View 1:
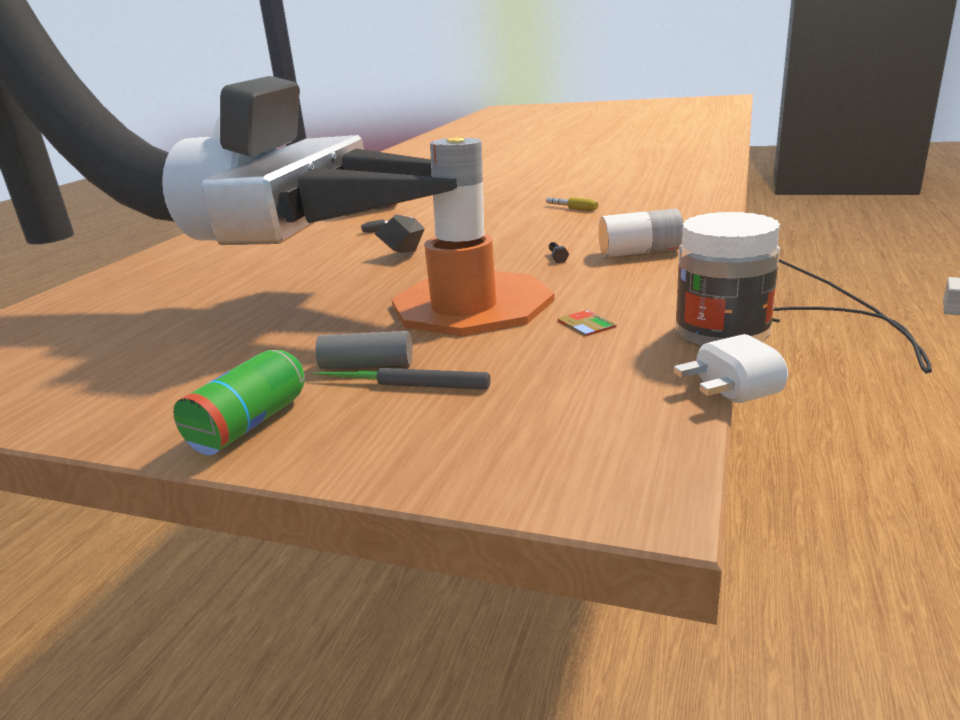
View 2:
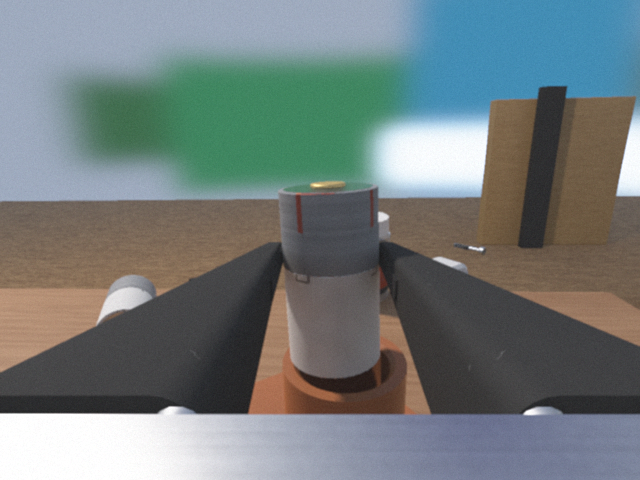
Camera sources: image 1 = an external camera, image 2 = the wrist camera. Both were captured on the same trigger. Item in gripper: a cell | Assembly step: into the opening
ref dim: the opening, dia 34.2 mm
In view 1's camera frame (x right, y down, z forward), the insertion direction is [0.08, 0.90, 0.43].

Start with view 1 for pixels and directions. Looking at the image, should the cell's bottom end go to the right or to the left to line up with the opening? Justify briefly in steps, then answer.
Lower end at (459,235), opening at (458,241)
Gap along the axis ≈ 2.9 mm
Pushed straight in, it lands at (460,239)
Its miss has a component of 2.0 px to the right
Scale that way ≈ 1.49 px/mm
Offset = 2.0 / 1.49 = 1.3 mm
Answer: left

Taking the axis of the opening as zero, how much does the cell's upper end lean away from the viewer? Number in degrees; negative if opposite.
1

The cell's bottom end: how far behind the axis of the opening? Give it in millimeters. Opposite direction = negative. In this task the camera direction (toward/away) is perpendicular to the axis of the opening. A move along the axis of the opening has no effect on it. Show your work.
View 1: lower end at (459,235), opening at (458,241)
View 2: lower end at (335,352), opening at (344,359)
Let g be the gap along the axis, d the offset away from view 1's camera, and s the offset to the right in view 1
s ≈ 1.4 mm
In view 1 it looks 3.6 mm out along the axis: 0.96 g + 0.27 d = 3.6
In view 2 it looks -3.4 mm across the axis (right is positive): -0.93 d - 0.37 s = -3.4
Solving: g = 2.9 mm, d = 3.1 mm
Answer: 3.1

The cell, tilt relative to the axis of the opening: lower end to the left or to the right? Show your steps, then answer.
Lower end at (459,235)
50 mm back along its center line: (456,158)
If it were straight, that would be at (453,159)
The difference has a component of 3.5 px to the right
At about 1.56 px/mm, that's 3.5 / 1.56 = 2.2 mm
Its upper end leans asin(2.2 / 50) = 3° that way, so its lower end points to the left
Answer: left
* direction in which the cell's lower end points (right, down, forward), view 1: [0.04, 0.91, 0.42]
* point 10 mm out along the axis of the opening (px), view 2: (344,335)
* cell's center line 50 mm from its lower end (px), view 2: (329,219)
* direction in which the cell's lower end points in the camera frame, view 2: [0.05, 0.97, 0.24]
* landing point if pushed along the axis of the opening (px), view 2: (335,359)
